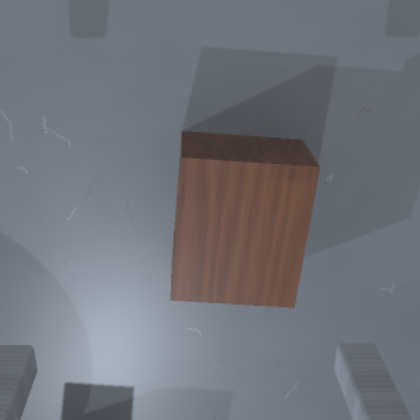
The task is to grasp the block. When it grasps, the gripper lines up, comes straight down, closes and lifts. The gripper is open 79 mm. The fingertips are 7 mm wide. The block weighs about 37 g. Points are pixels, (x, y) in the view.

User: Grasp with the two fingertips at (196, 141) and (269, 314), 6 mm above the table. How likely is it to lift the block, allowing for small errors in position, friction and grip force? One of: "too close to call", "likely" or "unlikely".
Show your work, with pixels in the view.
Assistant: Way in: a finger hits the block at (183, 164).
Answer: unlikely
